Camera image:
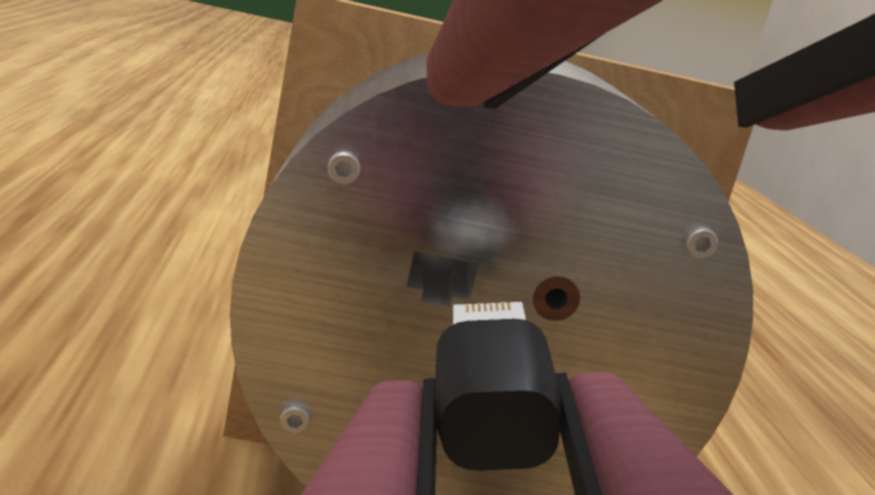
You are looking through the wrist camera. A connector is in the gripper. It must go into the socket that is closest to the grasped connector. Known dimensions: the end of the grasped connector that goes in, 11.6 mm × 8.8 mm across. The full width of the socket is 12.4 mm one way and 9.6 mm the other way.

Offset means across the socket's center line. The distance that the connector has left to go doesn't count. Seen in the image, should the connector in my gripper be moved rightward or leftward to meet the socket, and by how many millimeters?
Leftward, 7.2 mm
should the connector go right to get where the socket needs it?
no
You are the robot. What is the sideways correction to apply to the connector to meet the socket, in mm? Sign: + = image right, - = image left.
-7.2 mm
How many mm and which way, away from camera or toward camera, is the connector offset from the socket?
2.8 mm away from the camera.
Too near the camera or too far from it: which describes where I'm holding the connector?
Too far from it.
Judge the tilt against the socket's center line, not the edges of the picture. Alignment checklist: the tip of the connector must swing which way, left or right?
left
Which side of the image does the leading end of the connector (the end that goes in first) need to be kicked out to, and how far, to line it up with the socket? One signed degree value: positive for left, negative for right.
2°
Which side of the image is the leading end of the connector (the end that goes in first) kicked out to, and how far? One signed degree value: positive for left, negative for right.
-2°
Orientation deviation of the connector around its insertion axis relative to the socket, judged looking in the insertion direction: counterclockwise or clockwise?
counterclockwise
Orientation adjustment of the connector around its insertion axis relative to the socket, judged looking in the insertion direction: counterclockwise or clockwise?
clockwise
